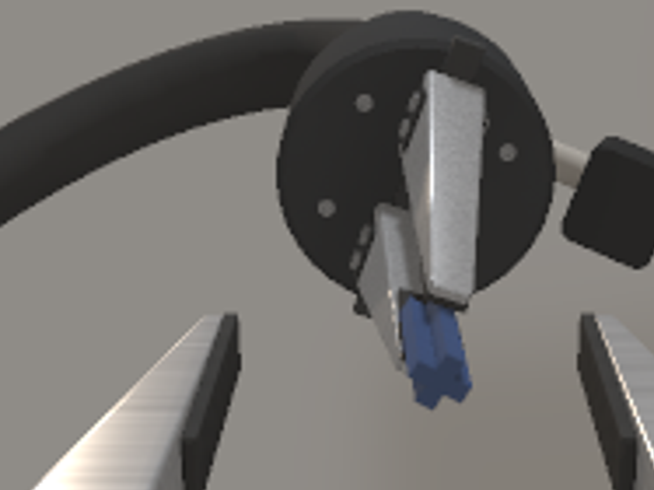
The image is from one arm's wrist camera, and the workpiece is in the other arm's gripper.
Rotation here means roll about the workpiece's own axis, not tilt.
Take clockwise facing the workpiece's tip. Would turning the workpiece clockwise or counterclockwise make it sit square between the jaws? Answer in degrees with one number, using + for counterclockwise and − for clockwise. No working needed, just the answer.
+11
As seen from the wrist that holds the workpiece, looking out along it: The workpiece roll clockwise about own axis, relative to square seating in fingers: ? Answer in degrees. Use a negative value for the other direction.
-11
